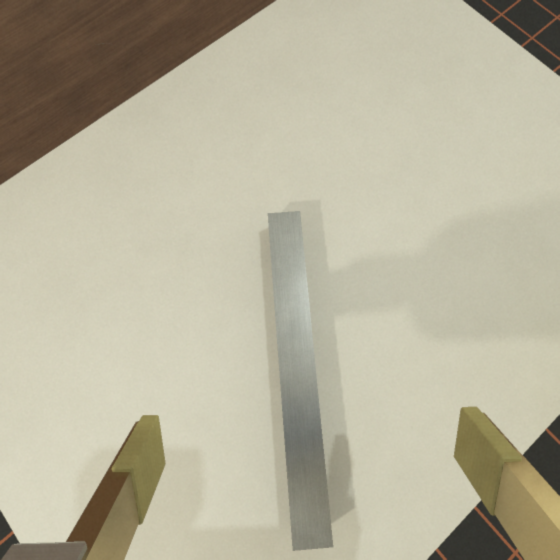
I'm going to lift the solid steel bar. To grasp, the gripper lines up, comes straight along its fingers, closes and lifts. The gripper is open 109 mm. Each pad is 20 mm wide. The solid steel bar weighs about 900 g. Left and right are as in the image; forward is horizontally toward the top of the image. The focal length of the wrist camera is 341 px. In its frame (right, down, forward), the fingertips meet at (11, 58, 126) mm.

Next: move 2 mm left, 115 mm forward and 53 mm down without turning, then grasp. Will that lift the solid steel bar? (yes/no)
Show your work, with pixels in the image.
Open fingertips: (204, 213) and (385, 209)
Their height above the table: 55 mm
Way in: clear.
Between the pads: nothing. They close 29 mm short of it.
Answer: no
